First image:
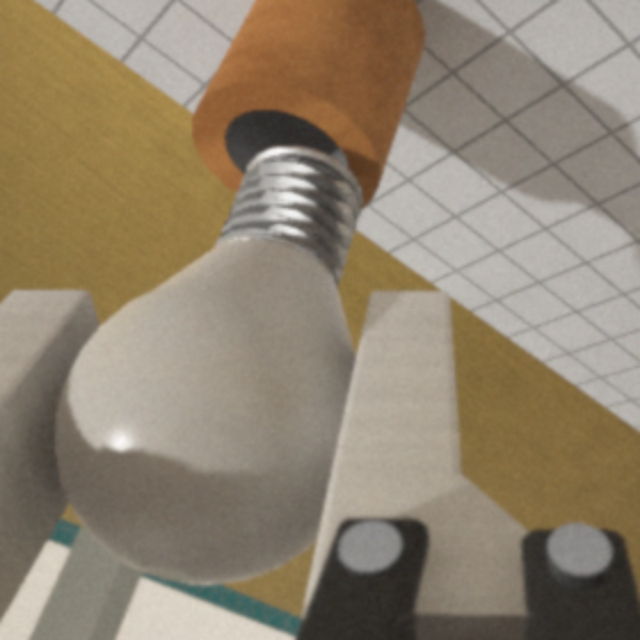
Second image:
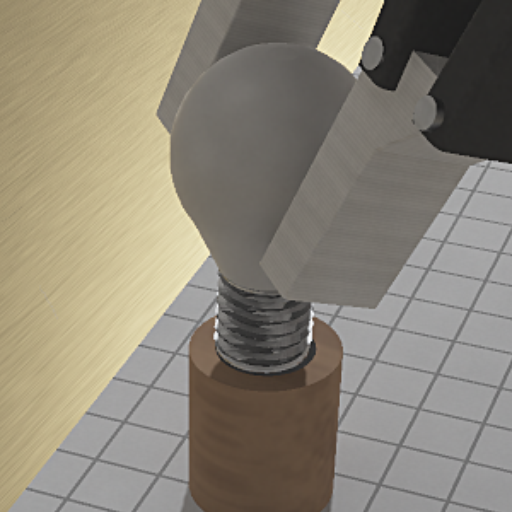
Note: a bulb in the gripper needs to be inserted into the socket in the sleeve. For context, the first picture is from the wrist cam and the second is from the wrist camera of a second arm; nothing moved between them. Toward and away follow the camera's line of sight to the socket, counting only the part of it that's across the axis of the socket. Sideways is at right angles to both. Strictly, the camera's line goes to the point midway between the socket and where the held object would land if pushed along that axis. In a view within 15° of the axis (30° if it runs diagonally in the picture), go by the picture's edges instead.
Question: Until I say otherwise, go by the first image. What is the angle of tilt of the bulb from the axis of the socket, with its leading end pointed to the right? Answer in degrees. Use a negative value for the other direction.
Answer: -1

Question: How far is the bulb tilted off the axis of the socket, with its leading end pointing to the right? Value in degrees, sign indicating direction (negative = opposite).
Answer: -1

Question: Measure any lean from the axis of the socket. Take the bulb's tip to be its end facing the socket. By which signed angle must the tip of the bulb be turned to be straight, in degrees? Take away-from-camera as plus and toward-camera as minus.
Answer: -2°

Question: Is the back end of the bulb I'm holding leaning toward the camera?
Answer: Yes.

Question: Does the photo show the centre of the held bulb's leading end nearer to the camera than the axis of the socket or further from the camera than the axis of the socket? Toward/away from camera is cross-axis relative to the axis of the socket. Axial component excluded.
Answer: Further
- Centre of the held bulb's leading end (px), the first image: [306, 186]
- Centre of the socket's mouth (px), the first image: [286, 157]
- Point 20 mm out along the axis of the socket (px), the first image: [238, 269]
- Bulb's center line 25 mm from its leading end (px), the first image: [254, 333]
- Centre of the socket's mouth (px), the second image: [265, 347]
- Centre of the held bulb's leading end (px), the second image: [262, 347]
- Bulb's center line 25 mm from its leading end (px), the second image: [270, 221]
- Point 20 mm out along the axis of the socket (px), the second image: [269, 248]
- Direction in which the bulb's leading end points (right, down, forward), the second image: [-0.01, 0.76, 0.65]
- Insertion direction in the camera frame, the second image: [0.02, 0.77, 0.63]
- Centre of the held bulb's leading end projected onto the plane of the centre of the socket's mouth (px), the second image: [261, 360]
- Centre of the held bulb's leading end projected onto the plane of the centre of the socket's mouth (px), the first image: [312, 172]

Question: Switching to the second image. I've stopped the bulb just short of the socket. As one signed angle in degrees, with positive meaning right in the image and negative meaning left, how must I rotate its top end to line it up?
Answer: -2°

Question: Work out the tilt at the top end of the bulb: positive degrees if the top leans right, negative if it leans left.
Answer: +2°
